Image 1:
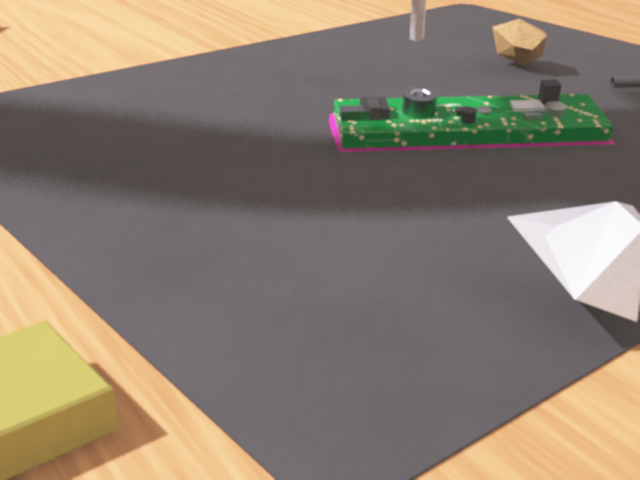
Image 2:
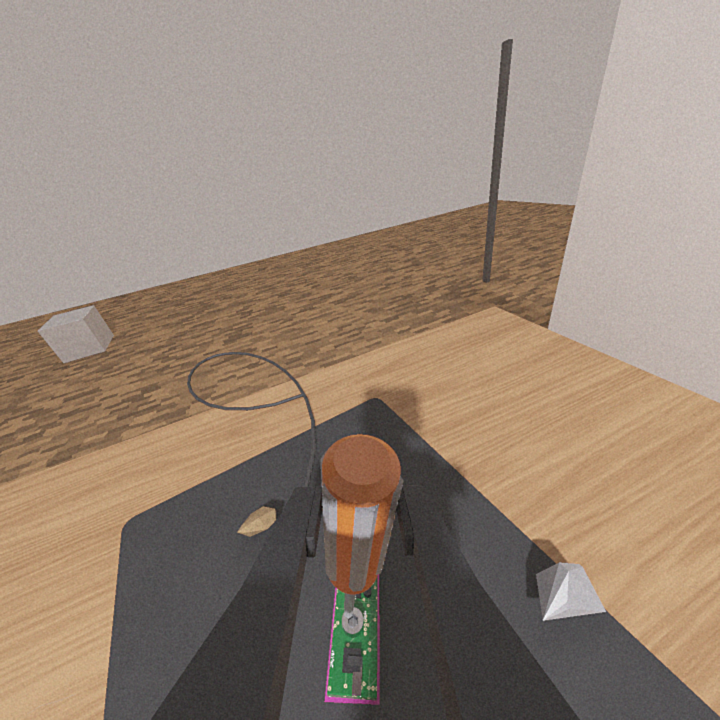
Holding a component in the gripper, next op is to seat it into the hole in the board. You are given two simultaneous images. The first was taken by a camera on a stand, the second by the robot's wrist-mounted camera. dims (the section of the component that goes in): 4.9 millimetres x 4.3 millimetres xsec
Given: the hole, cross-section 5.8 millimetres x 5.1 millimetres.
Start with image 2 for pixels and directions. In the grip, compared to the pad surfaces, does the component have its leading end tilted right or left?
Left

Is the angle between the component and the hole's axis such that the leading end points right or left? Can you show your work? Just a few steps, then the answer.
Leading end at (348, 612)
50 mm back along its center line: (351, 576)
If it were straight, that would be at (345, 569)
The difference has a component of 5.8 px right
At about 2.38 px/mm, that's 5.8 / 2.38 = 2.4 mm
Its rear end leans asin(2.4 / 50) = 3° that way, so its leading end points left
Answer: Left

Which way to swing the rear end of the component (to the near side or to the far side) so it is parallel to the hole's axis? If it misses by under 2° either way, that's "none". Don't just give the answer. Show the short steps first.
If it were straight, the component would be seen about 17° from end-on
It's seen about 14° from end-on
Its rear end leans 17 - 14 = 3° to the near side, so its leading end points to the far side
Answer: Far side
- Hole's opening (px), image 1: (420, 93)
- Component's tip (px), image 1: (416, 38)
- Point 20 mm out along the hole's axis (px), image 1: (425, 38)
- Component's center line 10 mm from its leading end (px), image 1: (418, 10)
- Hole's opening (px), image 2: (352, 620)
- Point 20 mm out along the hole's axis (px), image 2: (351, 606)
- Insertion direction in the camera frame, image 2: [0.01, 0.82, 0.57]
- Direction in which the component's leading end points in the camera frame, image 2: [-0.04, 0.79, 0.61]
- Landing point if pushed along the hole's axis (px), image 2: (349, 625)
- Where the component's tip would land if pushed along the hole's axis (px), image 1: (412, 91)

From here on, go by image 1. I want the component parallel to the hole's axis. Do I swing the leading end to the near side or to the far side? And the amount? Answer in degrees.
Near side, 4°
